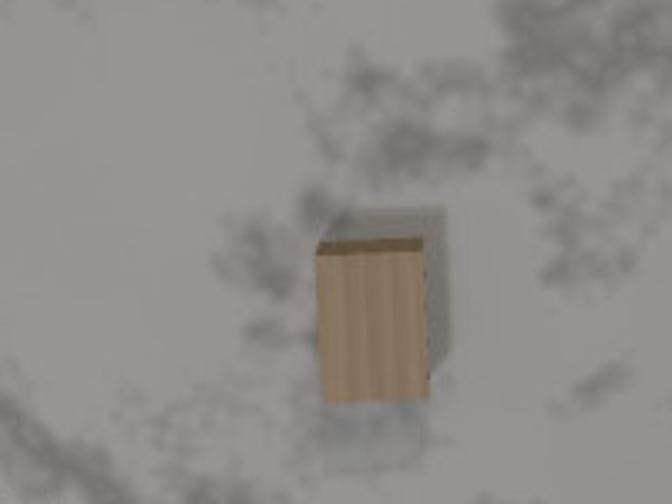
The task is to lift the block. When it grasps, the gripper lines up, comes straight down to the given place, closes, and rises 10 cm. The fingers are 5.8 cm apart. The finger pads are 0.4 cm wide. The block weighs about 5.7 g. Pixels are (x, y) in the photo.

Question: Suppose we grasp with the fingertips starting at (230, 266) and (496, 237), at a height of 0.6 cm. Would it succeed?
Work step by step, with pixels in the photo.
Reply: Way in: clear.
The fingers overlap it by 0.7 cm from their tips.
Width at the pads: 2.2 cm
Once gripped, the pads press on it head-on.
Weight: about 5.7 g
Center of mass: (373, 318), 1.5 cm horizontally from the middle of where it's gripped
The pads can hold that.
Answer: Yes.
